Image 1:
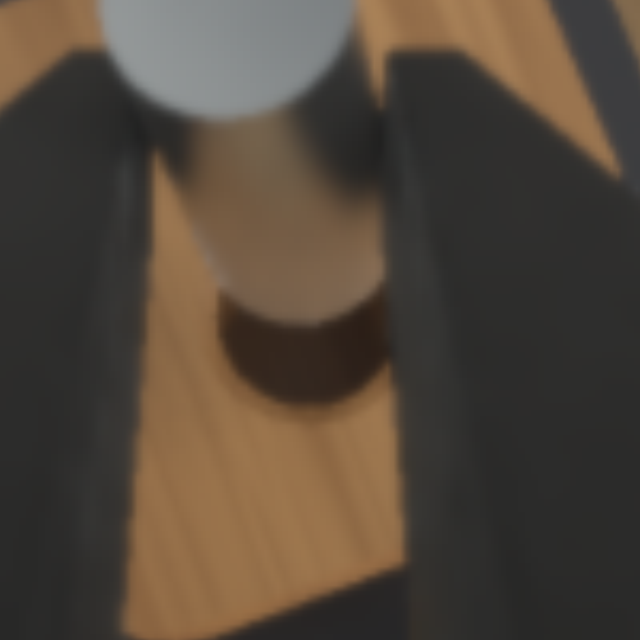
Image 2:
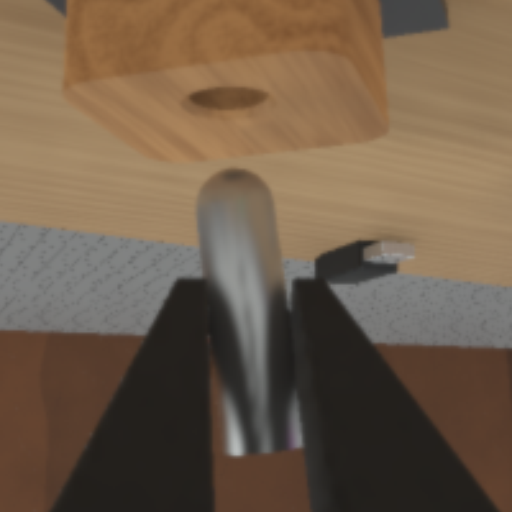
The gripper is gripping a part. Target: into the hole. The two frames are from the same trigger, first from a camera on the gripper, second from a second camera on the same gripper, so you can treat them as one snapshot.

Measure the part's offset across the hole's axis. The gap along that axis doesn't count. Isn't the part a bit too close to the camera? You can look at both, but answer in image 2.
No

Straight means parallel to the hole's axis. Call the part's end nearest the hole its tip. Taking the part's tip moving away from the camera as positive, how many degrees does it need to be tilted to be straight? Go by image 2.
7°

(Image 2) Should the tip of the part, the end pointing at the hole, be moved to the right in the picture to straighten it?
Yes

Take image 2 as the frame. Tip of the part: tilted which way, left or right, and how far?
6° to the left
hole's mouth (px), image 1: (308, 312)
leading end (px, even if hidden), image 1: (307, 252)
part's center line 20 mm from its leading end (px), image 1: (267, 126)
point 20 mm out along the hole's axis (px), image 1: (314, 246)
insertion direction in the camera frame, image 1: [0.00, 0.21, 0.98]
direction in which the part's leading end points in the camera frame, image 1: [0.11, 0.32, 0.94]
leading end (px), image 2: (230, 169)
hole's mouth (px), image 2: (228, 104)
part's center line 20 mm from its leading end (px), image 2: (249, 322)
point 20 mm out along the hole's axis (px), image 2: (231, 251)
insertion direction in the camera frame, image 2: [0.00, -0.94, 0.35]
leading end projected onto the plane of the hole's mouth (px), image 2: (229, 108)
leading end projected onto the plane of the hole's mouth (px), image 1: (305, 280)
